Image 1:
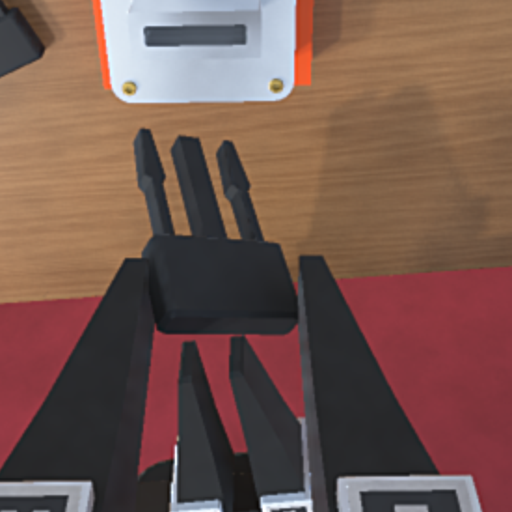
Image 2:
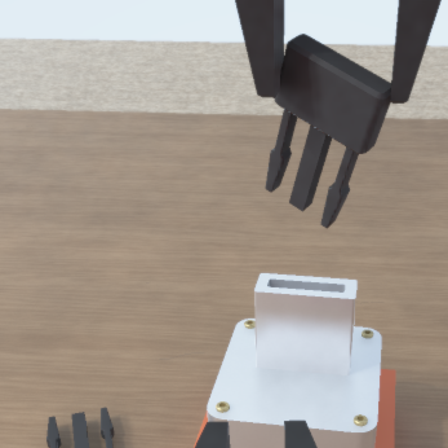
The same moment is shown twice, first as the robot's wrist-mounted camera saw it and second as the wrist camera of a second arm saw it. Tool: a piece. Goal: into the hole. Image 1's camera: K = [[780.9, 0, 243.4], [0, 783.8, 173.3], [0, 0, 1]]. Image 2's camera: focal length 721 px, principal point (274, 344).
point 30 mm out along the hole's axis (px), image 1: (189, 91)

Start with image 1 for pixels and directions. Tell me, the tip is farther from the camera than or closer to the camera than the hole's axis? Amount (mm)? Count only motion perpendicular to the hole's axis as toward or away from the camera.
10.9 mm farther

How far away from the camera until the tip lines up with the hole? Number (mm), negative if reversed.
-10.9

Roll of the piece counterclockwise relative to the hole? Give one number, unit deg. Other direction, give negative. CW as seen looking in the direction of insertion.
-25.2

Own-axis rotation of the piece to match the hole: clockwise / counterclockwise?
counterclockwise

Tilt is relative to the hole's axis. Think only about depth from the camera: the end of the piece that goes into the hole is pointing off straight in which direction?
Toward the camera

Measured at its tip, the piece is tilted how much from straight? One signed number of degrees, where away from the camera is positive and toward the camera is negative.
-15.2°
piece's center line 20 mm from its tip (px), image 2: (315, 151)
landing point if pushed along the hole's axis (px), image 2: (297, 301)
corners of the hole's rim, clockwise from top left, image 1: (143, 26), (247, 24), (247, 45), (144, 46)
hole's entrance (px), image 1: (195, 35)
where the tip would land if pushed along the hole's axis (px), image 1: (191, 74)

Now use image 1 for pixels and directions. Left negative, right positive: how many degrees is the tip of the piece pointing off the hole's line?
-16.1°

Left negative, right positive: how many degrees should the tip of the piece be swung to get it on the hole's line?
16.1°
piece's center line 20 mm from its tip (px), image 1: (202, 211)
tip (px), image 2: (300, 204)
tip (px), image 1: (184, 142)
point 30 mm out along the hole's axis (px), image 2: (308, 202)
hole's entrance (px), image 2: (306, 285)

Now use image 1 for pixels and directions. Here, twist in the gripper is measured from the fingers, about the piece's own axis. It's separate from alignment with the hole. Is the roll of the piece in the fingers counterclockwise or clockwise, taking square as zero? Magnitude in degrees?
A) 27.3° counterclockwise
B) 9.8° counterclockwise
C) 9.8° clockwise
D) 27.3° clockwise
D

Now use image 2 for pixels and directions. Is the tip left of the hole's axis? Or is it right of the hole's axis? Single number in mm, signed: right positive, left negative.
-2.7

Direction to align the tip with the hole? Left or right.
right
